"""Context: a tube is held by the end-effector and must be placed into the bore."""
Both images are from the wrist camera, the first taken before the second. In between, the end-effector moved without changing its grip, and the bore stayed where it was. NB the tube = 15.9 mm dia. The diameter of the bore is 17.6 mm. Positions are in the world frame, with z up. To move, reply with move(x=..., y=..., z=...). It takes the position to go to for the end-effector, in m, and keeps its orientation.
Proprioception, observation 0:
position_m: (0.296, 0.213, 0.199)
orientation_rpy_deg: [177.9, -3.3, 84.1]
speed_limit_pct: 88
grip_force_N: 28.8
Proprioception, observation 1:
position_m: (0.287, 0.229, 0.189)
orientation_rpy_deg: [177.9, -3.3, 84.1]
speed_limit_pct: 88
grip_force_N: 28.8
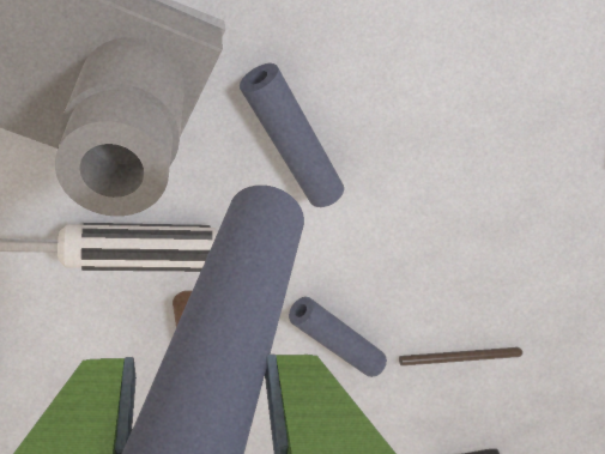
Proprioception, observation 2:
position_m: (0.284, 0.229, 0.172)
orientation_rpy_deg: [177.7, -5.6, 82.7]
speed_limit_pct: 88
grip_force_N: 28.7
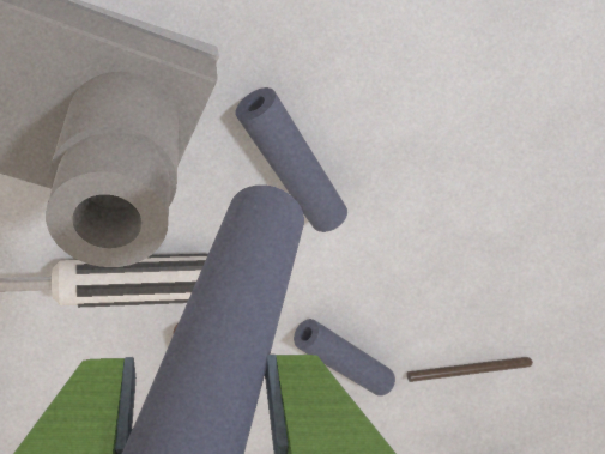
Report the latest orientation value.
[177.7, -5.6, 82.7]
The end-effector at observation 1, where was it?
(0.287, 0.229, 0.189)
